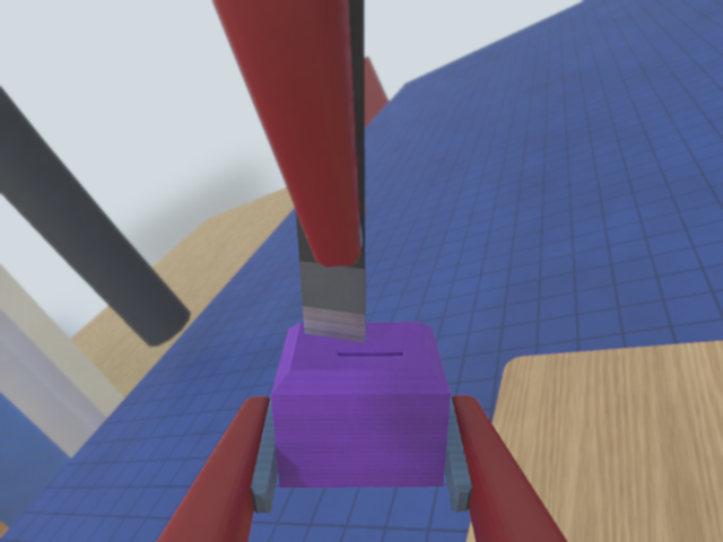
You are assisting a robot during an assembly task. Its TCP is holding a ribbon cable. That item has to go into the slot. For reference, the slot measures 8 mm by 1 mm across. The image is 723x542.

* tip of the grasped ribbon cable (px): (334, 336)
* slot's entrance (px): (370, 352)
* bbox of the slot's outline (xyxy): [338, 350, 403, 354]
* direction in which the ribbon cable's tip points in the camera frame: [0.01, 0.87, 0.49]
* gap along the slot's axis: 2.4 mm
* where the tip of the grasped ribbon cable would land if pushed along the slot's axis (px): (335, 353)
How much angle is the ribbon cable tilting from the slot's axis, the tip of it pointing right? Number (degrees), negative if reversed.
0
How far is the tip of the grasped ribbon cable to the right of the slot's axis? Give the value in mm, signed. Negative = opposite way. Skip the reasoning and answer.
-4.3
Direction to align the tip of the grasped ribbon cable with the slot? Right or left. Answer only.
right
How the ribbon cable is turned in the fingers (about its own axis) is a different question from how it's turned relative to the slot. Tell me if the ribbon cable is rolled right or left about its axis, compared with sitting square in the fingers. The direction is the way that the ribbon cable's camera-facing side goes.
left
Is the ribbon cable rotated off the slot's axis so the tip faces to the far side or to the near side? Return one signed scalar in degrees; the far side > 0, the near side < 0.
+7
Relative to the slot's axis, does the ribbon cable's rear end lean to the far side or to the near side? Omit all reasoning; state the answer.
near side
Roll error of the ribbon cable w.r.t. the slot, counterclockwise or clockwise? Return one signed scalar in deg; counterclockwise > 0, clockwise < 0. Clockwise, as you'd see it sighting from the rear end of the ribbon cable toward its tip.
-15
